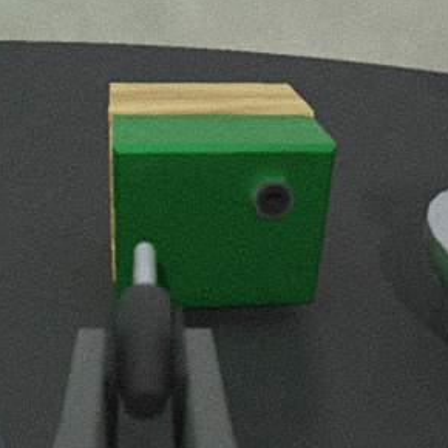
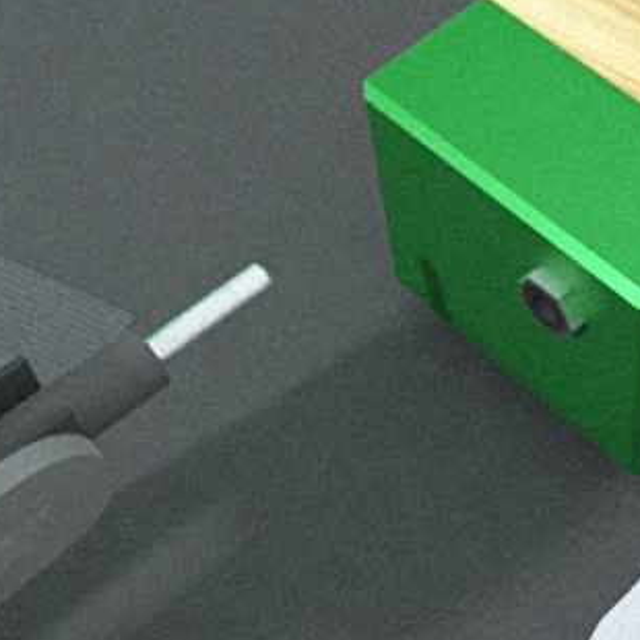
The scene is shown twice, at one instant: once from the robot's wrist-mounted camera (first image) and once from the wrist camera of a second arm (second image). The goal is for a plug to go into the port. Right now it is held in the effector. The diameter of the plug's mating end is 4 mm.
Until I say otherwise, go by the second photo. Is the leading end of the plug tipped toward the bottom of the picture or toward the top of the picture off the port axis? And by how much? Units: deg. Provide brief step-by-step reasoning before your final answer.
Leading end at (265, 273)
20 mm back along its center line: (135, 366)
If it were straight, that would be at (138, 370)
The difference has a component of 5.4 px toward the top of the picture
At about 8.14 px/mm, that's 5.4 / 8.14 = 0.7 mm
Its back end leans asin(0.7 / 20) = 2° that way, so its leading end points toward the bottom of the picture
Answer: 2° down

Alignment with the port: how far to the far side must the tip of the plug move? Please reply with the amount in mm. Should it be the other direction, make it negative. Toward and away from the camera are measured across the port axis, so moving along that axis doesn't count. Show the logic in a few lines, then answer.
The second photo: leading end at (265, 273), port at (543, 308)
The first photo: leading end at (144, 250), port at (273, 200)
Let g be the gap along the axis, d the offset away from the second photo's camera, and s the offset downward in the second photo
s ≈ -25.8 mm
In the second photo it looks 24.3 mm out along the axis: 0.92 g + 0.39 d + 0.03 s = 24.3
In the first photo it looks -26.5 mm across the axis (right is positive): -0.87 d + 0.5 s = -26.5
Solving: g = 20.6 mm, d = 15.6 mm
Answer: -15.6

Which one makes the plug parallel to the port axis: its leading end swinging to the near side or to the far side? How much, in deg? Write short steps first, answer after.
If it were straight, the plug would be seen about 74° from end-on
It's seen about 76° from end-on
Its back end leans 76 - 74 = 2° to the far side, so its leading end points to the near side
Answer: 2° to the far side
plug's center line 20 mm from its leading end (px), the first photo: (144, 310)
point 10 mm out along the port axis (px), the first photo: (284, 220)
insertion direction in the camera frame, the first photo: [-0.06, -0.45, 0.89]
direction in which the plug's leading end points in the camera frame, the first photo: [-0.02, -0.45, 0.89]
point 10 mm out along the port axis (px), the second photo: (487, 356)
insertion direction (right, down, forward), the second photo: [0.68, -0.58, 0.45]
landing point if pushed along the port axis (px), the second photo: (384, 184)
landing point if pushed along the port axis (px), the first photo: (141, 204)

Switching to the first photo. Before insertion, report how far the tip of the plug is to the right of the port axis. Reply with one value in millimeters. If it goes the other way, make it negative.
-28.9

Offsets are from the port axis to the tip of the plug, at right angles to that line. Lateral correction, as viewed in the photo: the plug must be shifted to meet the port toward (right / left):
Right
